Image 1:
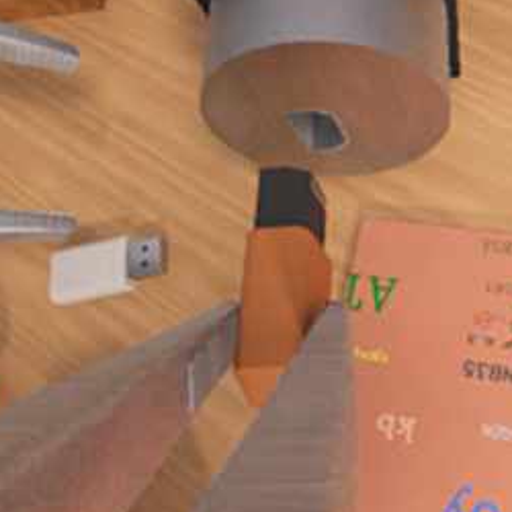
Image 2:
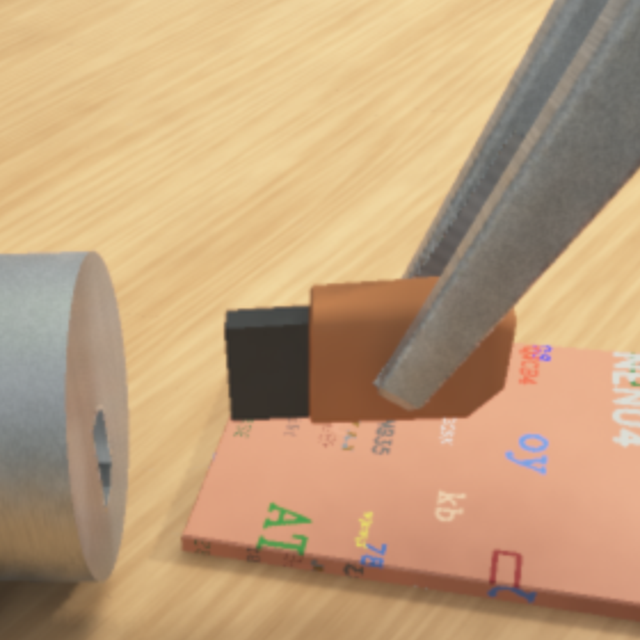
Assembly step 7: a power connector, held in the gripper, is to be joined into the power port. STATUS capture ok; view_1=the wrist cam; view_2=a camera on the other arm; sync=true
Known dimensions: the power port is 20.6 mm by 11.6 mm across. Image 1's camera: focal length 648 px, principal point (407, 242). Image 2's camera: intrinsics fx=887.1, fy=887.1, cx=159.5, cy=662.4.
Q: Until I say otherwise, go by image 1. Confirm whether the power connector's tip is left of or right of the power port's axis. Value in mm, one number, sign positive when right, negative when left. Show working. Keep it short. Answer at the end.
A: Tip at (297, 187), power port at (319, 131)
Gap along the axis ≈ 27.3 mm
Pushed straight in, it lands at (302, 88)
Its miss has a component of 19.2 px left
Scale that way ≈ 3.82 px/mm
Offset = 19.2 / 3.82 = 5.0 mm
Answer: -5.0
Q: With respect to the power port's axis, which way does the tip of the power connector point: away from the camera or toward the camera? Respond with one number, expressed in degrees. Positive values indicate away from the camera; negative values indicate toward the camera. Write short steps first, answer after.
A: If it were straight, the power connector would be seen about 65° from end-on
It's seen about 62° from end-on
Its rear end leans 65 - 62 = 3° toward the camera, so its tip points away from the camera
Answer: 3
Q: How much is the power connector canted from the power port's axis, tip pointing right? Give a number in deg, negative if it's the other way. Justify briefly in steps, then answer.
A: Tip at (297, 187)
30 mm back along its center line: (287, 310)
If it were straight, that would be at (290, 311)
The difference has a component of 2.7 px left
At about 4.66 px/mm, that's 2.7 / 4.66 = 0.6 mm
Its rear end leans asin(0.6 / 30) = 1° that way, so its tip points right
Answer: 1
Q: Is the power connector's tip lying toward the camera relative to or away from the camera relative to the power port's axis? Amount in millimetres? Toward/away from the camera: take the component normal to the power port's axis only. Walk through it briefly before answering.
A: Image 1: tip at (297, 187), power port at (319, 131)
Image 2: tip at (229, 361), power port at (103, 454)
Let g be the gap along the axis, d the offset away from image 1's camera, and s the offset to the right in image 1
s ≈ -5.0 mm
In image 1 it looks 13.3 mm out along the axis: 0.86 g + 0.51 d + 0.01 s = 13.3
In image 2 it looks -17.4 mm across the axis (down is positive): 0.94 d - 0.33 s = -17.4
Solving: g = 27.5 mm, d = -20.3 mm
Answer: toward, 20.3 mm
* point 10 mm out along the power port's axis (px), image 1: (318, 162)
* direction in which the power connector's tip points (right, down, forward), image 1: [0.00, -0.92, 0.40]
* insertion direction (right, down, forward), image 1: [-0.01, -0.93, 0.36]
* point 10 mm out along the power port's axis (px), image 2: (149, 454)
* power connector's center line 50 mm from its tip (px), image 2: (500, 346)
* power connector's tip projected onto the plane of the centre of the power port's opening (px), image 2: (90, 363)
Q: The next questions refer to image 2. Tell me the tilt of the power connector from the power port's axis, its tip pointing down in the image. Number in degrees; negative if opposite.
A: 2
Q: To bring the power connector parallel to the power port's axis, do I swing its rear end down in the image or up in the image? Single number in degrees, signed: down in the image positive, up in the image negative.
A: 2
